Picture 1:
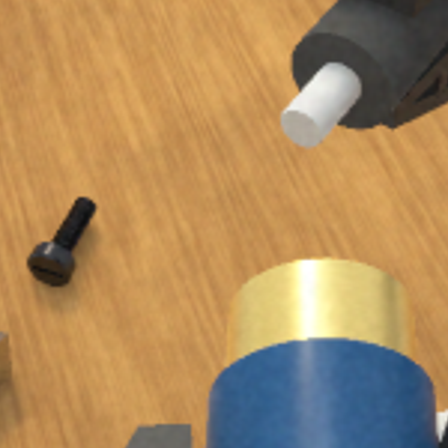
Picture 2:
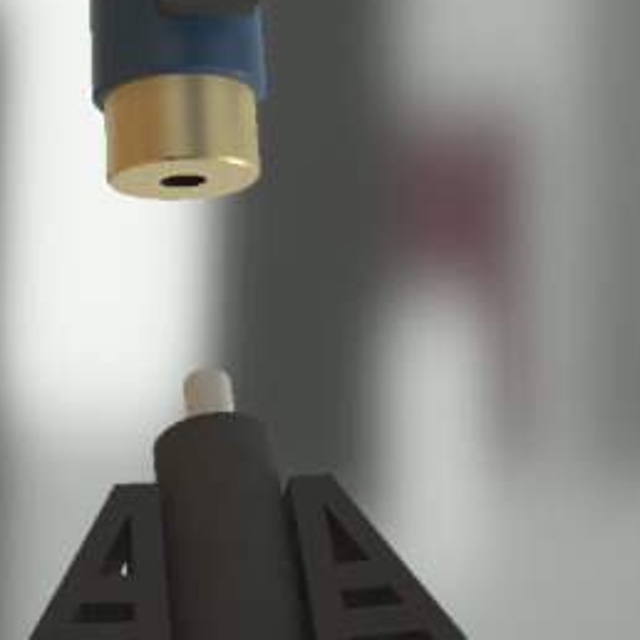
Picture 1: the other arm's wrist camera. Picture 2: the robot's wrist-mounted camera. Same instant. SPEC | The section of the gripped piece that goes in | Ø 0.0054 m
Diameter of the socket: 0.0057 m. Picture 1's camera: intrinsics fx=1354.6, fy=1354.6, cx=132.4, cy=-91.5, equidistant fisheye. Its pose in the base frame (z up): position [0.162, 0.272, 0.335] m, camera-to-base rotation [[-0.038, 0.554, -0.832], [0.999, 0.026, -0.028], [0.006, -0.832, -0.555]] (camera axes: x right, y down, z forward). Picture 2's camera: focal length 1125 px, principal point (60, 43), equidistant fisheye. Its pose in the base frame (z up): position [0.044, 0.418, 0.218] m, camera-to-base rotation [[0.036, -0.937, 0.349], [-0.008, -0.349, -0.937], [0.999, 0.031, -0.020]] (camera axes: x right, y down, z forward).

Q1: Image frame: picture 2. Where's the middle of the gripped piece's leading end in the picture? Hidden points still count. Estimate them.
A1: (206, 381)
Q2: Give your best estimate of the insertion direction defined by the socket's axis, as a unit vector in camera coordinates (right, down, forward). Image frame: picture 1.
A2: [-0.08, 0.59, -0.80]
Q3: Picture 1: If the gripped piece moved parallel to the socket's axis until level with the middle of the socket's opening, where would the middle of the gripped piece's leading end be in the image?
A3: (301, 300)
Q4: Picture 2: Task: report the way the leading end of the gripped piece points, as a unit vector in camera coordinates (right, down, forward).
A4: [0.00, -0.59, 0.81]
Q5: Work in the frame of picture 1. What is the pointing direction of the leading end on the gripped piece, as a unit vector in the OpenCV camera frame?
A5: [-0.59, 0.48, -0.65]
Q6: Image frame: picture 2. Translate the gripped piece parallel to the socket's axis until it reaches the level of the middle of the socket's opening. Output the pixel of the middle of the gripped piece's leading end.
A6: (197, 185)
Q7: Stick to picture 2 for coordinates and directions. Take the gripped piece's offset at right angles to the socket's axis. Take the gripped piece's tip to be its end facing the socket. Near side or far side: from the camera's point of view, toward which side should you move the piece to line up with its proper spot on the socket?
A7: Near side
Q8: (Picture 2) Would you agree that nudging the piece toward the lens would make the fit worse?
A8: No
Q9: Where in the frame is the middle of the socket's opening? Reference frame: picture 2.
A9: (183, 181)
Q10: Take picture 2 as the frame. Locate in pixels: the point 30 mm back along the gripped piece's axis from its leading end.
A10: (231, 613)
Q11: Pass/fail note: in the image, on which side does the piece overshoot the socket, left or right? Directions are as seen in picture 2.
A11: Right
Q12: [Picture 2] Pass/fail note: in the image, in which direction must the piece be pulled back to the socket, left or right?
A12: Left
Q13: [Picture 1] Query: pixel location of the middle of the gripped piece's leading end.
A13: (300, 128)
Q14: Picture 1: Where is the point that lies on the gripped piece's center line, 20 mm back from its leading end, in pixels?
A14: (384, 31)
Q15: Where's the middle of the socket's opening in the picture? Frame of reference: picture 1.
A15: (321, 313)
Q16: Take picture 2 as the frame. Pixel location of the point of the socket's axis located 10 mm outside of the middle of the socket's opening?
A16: (186, 263)
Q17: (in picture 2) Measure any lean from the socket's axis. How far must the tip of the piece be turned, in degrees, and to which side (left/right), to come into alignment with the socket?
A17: 3 degrees, right
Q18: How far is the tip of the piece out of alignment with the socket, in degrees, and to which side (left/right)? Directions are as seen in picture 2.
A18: 3 degrees, left
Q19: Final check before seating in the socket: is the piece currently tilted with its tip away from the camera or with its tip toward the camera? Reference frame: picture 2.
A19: It is tilted with its tip 31° away from the camera.
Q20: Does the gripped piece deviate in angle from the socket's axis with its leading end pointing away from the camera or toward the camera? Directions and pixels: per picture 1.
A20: Toward
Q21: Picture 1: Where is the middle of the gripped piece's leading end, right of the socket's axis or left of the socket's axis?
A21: Left
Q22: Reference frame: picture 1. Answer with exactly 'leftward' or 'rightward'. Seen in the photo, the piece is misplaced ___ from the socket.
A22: leftward
